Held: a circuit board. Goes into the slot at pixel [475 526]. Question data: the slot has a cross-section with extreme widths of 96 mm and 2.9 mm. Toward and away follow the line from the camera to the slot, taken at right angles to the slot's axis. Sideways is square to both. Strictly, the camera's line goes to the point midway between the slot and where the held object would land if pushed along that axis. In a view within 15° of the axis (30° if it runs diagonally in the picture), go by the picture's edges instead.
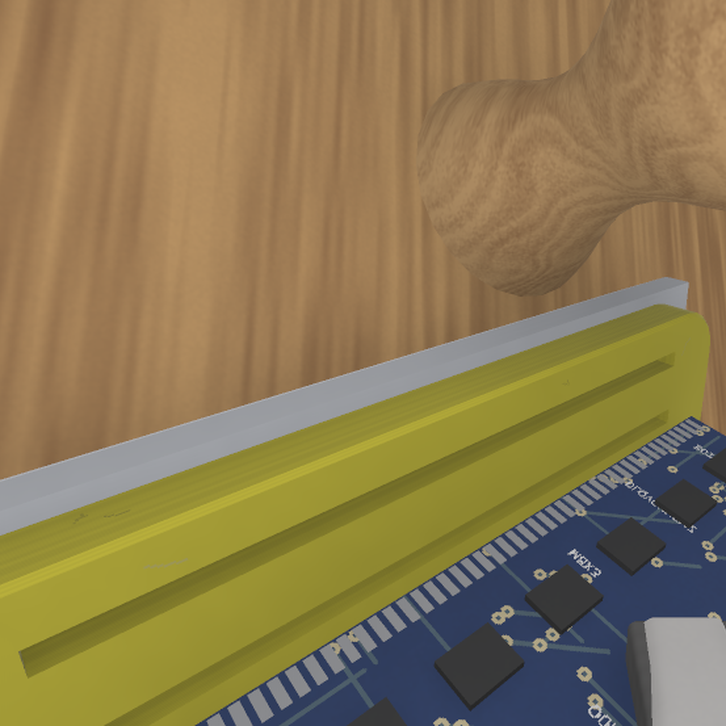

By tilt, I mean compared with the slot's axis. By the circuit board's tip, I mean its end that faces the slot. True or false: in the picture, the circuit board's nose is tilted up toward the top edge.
True
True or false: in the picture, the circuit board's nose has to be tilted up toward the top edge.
False
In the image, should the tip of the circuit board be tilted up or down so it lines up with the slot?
down
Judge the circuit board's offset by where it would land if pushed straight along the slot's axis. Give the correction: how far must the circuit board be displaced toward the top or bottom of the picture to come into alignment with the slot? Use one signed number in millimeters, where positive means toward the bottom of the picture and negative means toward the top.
+2 mm
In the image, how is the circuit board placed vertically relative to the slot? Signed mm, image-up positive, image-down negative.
+2 mm
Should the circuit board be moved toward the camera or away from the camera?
toward the camera
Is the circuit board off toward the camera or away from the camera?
away from the camera
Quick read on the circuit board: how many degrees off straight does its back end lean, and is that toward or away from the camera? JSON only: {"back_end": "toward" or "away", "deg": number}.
{"back_end": "away", "deg": 7}
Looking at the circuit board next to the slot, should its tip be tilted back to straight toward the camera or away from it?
Its tip should be tilted back away from the camera.
